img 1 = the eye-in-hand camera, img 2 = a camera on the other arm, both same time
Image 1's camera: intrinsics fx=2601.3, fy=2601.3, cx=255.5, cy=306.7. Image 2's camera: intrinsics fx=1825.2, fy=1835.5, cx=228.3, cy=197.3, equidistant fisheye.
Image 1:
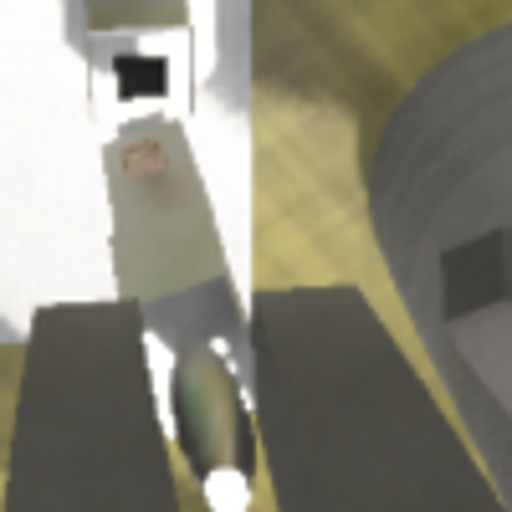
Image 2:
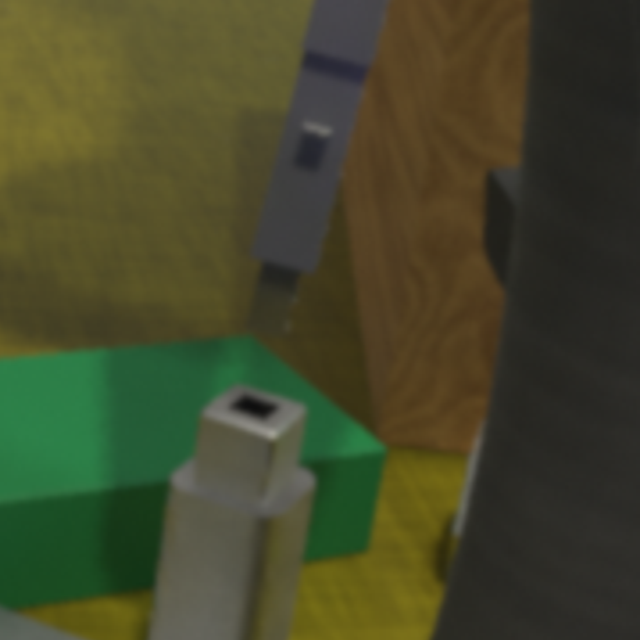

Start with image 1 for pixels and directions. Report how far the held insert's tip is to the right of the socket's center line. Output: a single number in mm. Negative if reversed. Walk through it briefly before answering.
Tip at x=147, y=138, socket at x=141, y=77
Gap along the axis ≈ 8.2 mm
Pushed straight in, it lands at x=141, y=79
Its miss has a component of 0.0 px right
Scale that way ≈ 13.06 px/mm
Offset = 0.0 / 13.06 = 0.0 mm
Answer: 0.0
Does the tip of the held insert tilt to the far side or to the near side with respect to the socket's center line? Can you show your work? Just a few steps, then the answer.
If it were straight, the held insert would be seen about 33° from end-on
It's seen about 20° from end-on
Its rear end leans 33 - 20 = 13° to the near side, so its tip points to the far side
Answer: Far side
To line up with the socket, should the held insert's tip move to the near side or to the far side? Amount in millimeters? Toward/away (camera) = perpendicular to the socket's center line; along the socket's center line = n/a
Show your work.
Image 1: tip at x=147, y=138, socket at x=141, y=77
Image 2: tip at x=265, y=330, socket at x=254, y=407
Let g be the gap along the axis, d the offset away from image 1's camera, and s the offset to the right in image 1
s ≈ 0.0 mm
In image 1 it looks 4.5 mm out along the axis: 0.53 g + 0.85 d = 4.5
In image 2 it looks 7.4 mm out along the axis: 0.91 g - 0.4 d - 0.13 s = 7.4
Solving: g = 8.2 mm, d = 0.2 mm
Answer: 0.2 mm to the near side
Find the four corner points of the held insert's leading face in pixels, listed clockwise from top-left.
x=114, y=124, x=163, y=106, x=180, y=152, x=132, y=169
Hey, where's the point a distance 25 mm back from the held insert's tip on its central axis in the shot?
x=176, y=266
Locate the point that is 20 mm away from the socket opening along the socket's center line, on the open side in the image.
x=156, y=227
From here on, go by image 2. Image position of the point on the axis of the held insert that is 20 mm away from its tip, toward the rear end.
x=318, y=128
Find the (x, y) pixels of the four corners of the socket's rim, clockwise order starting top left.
x=226, y=408, x=244, y=393, x=282, y=406, x=265, y=420
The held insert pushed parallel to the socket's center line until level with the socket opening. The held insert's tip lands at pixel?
x=253, y=407
